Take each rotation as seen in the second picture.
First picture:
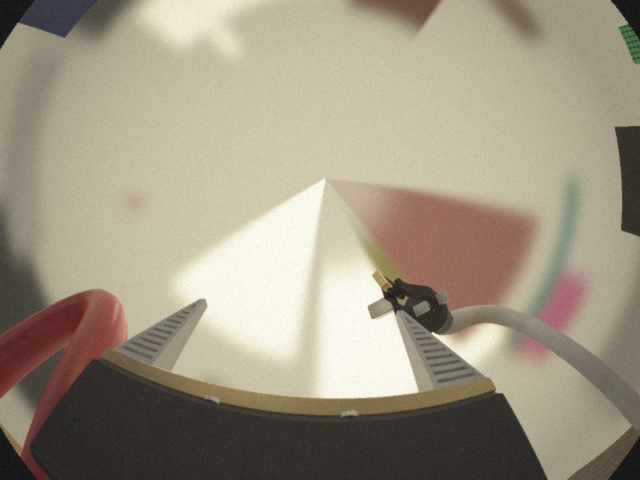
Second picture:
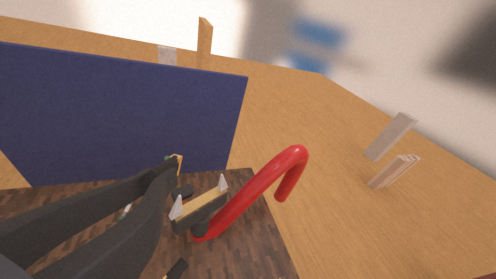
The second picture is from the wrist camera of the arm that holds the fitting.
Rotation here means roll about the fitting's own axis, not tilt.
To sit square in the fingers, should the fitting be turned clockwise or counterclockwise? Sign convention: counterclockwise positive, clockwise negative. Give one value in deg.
15.9
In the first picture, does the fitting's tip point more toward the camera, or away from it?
toward
